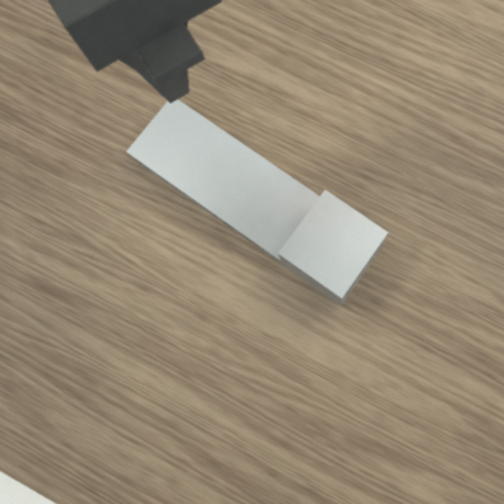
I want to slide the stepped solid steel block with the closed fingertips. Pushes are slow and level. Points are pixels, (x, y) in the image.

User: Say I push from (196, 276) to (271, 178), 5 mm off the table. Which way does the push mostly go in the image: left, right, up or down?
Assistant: up

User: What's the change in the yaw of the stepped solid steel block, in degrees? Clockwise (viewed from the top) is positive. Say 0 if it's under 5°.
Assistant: 34
